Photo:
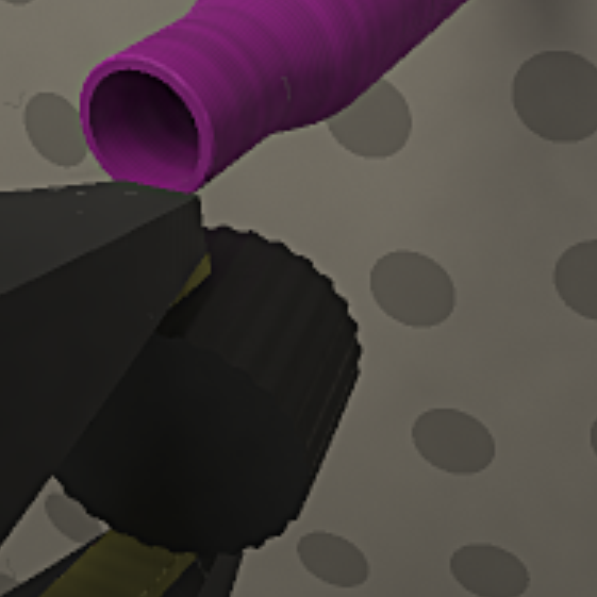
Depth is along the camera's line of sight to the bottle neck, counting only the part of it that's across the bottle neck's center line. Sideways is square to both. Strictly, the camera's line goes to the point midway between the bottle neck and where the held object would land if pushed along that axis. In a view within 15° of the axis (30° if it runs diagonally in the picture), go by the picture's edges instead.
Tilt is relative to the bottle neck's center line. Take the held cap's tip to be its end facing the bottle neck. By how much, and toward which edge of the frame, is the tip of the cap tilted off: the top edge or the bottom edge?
8° toward the top edge
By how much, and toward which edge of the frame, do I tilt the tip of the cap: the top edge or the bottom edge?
8° toward the bottom edge
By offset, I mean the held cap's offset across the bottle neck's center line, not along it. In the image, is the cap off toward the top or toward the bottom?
Bottom
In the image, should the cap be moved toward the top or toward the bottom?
Top
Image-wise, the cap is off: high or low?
Low
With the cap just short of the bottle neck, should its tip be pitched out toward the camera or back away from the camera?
Out toward the camera
